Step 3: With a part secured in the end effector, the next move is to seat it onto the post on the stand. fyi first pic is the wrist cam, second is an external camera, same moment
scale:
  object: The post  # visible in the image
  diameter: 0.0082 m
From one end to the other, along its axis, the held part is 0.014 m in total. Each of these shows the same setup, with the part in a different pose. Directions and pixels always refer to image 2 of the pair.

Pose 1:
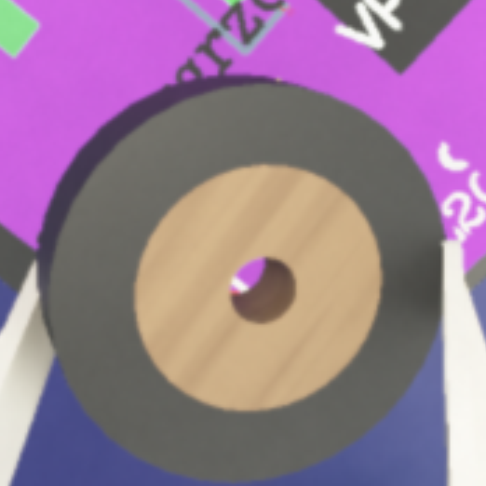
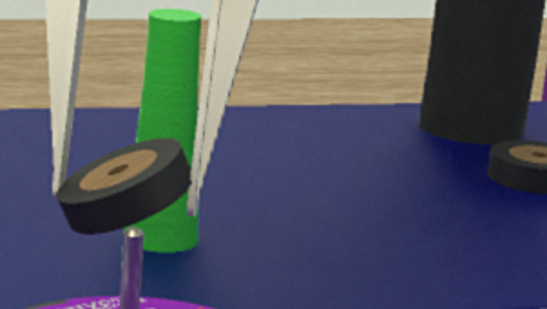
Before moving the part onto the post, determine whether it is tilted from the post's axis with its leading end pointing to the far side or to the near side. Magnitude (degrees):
1° to the far side

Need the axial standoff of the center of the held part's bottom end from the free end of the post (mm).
11.1

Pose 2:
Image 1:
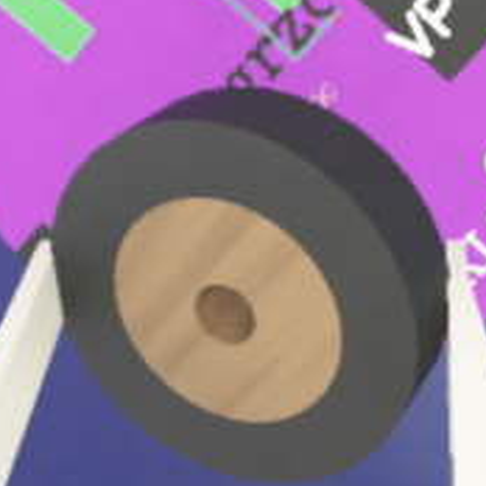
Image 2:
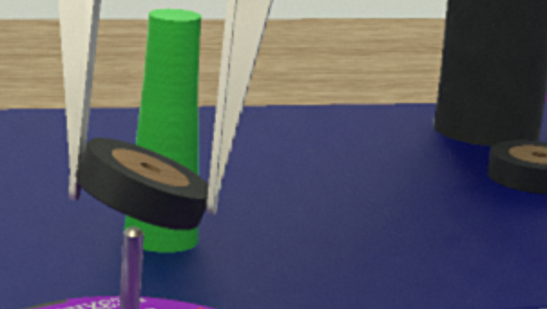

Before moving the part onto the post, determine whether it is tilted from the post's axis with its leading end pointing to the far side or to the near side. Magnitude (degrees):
3° to the near side

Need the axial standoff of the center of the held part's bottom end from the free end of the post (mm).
11.6
